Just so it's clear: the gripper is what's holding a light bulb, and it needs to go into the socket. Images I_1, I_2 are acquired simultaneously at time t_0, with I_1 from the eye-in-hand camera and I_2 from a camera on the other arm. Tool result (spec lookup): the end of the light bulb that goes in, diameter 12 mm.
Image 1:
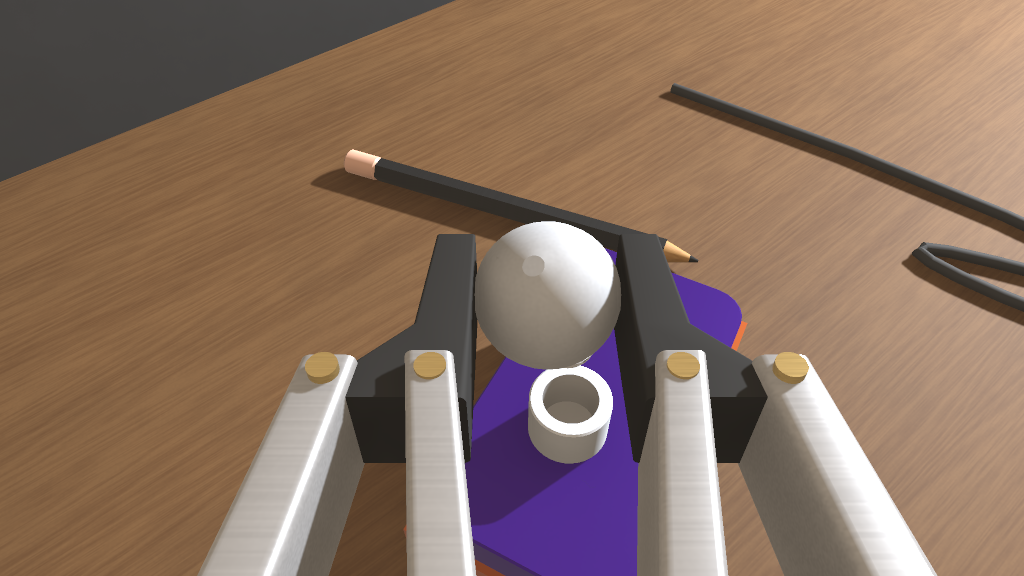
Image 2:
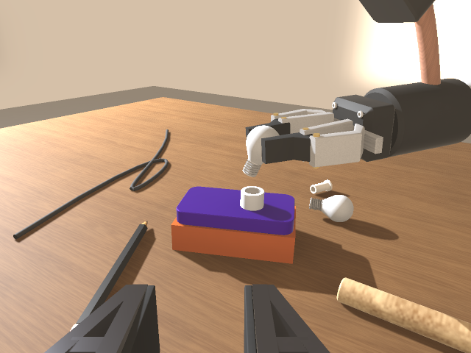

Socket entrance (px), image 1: [570, 398]
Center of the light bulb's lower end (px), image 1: [569, 342]
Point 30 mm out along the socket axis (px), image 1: [580, 317]
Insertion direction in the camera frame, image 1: [0.00, 0.64, 0.77]
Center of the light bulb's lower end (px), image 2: [249, 173]
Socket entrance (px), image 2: [252, 190]
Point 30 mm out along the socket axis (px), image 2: [254, 155]
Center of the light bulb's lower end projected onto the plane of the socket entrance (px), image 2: [248, 191]
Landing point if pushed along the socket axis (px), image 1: [564, 383]
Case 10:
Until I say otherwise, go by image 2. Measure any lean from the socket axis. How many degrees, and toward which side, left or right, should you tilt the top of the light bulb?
21 degrees, left
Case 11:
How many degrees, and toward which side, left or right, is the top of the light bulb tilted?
21 degrees, right
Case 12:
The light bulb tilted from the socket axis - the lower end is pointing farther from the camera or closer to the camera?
Farther
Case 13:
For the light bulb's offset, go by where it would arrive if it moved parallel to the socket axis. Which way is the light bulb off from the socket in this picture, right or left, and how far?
Left, 3.2 mm
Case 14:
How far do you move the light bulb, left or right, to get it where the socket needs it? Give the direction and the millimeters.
3.2 mm right
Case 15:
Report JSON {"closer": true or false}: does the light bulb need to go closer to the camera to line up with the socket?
{"closer": false}
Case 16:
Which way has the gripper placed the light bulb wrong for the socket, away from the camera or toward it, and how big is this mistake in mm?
Toward the camera, 2.6 mm.
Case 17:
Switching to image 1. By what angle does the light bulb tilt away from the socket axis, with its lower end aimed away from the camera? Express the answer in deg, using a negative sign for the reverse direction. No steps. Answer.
19
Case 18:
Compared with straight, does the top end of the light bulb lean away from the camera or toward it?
toward
